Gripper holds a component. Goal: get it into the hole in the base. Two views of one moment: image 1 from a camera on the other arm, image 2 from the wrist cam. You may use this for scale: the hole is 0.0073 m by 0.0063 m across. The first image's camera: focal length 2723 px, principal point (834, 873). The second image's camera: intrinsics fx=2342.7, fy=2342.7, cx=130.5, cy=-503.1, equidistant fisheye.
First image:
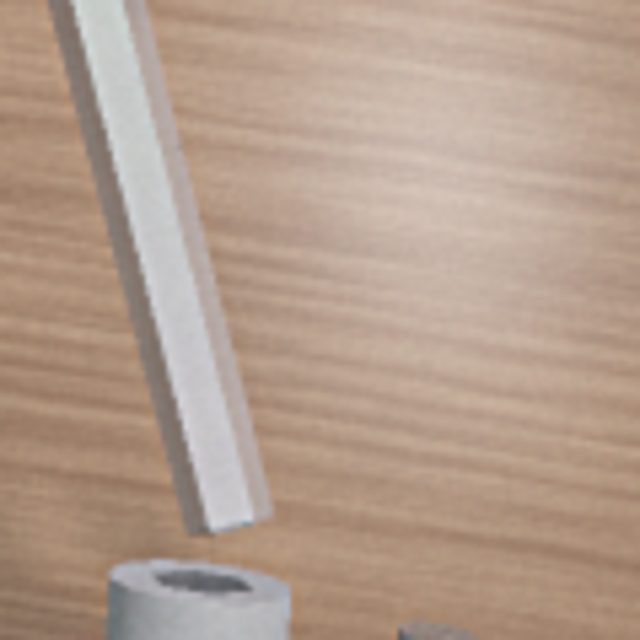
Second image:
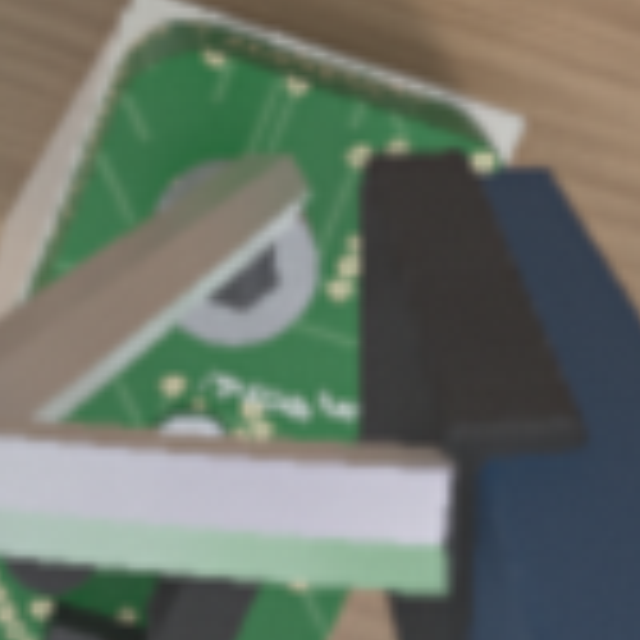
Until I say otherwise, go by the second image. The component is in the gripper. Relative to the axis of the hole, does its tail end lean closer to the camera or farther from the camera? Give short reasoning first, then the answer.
Tip at (269, 188)
50 mm back along its center line: (54, 350)
If it were straight, that would be at (351, 476)
The difference has a component of 167.6 px closer to the camera
At about 16.39 px/mm, that's 167.6 / 16.39 = 10.2 mm
Its tail end leans asin(10.2 / 50) = 12° that way, so its tip points farther from the camera
So: closer
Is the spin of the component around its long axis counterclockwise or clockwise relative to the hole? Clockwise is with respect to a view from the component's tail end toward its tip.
counterclockwise
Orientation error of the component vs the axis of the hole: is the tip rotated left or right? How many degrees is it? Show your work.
Tip at (269, 188)
50 mm back along its center line: (54, 350)
If it were straight, that would be at (351, 476)
The difference has a component of 258.7 px left
At about 18.44 px/mm, that's 258.7 / 18.44 = 14.0 mm
Its tail end leans asin(14.0 / 50) = 16° that way, so its tip points right
So: right, 16°
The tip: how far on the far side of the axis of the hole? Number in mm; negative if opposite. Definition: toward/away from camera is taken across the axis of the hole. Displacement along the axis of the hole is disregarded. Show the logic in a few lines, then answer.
The second image: tip at (269, 188), hole at (236, 270)
The first image: tip at (231, 527), hole at (201, 581)
Let g be the gap along the axis, d the offset away from the second image's camera, and s the offset to the right in the second image
s ≈ 3.9 mm
In the second image it looks -5.5 mm out along the axis: 0.36 g + 0.93 d - 0.03 s = -5.5
In the first image it looks 4.1 mm out along the axis: 0.98 g - 0.21 d + 0.06 s = 4.1
Solving: g = 2.5 mm, d = -6.8 mm
So: -6.8
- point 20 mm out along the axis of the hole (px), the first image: (226, 292)
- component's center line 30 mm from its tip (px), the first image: (122, 103)
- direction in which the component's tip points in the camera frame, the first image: [0.20, 0.95, 0.25]
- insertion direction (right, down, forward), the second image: [-0.03, -0.03, 1.00]
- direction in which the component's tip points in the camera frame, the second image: [0.29, 0.10, 0.95]
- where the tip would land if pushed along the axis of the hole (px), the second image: (266, 178)
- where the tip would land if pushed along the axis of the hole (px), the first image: (228, 561)
